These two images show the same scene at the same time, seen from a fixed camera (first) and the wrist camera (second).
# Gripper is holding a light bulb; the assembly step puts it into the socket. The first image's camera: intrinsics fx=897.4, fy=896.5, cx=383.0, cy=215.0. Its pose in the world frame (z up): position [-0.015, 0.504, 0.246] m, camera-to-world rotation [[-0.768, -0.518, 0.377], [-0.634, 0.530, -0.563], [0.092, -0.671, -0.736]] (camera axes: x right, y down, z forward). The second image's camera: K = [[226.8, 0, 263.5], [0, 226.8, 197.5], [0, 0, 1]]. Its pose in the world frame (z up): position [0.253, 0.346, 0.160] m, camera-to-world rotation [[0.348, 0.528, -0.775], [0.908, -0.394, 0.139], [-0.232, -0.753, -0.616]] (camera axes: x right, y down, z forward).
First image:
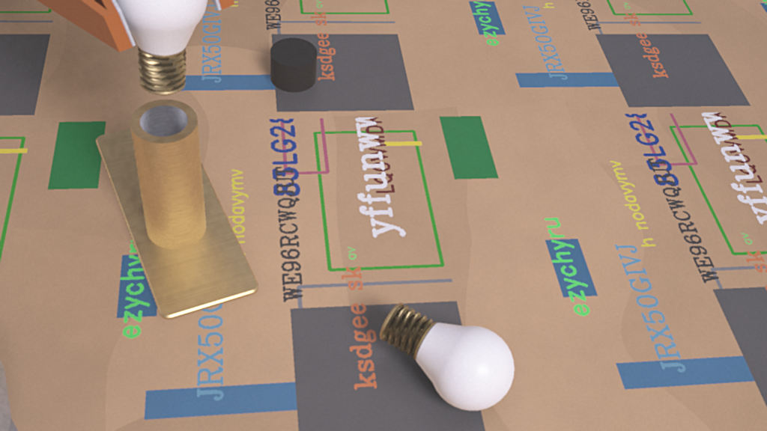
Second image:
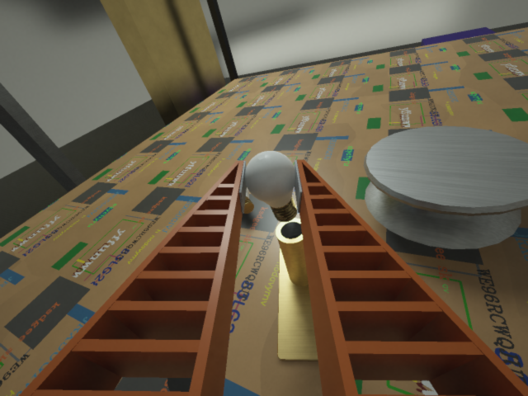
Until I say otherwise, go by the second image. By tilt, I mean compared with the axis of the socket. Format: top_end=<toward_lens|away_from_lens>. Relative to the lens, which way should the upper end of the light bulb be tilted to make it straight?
top_end=away_from_lens
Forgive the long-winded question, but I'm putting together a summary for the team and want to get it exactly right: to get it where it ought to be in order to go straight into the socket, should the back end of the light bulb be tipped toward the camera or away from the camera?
Away
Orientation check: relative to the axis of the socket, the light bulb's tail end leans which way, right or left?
Left
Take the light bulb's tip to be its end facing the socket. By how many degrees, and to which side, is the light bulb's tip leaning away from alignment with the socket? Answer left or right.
7 degrees, right
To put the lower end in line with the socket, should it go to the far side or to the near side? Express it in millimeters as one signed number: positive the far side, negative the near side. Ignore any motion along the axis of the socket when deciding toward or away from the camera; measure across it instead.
-0.2
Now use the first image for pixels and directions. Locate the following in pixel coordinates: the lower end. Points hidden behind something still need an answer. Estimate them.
x=162, y=83
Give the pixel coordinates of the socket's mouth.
x=164, y=120
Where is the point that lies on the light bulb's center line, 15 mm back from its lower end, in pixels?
x=161, y=39
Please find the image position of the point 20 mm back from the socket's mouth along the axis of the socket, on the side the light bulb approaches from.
x=158, y=70
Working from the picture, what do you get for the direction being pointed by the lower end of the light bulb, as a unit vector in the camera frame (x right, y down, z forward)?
[-0.14, 0.76, 0.63]
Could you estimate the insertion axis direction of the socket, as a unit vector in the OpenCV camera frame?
[-0.09, 0.67, 0.74]
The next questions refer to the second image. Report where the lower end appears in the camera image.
x=286, y=213
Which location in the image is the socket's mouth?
x=291, y=230
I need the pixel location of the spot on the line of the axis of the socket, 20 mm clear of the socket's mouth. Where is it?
x=286, y=207
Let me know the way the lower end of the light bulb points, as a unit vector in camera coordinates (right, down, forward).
[0.34, 0.66, 0.67]
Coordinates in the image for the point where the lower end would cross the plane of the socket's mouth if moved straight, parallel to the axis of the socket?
x=290, y=230
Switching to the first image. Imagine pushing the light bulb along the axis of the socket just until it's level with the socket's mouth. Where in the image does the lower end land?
x=166, y=120
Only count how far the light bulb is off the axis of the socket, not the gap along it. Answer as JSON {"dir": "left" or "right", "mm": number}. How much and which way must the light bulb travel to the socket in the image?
{"dir": "left", "mm": 0.9}
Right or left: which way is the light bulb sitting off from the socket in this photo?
right
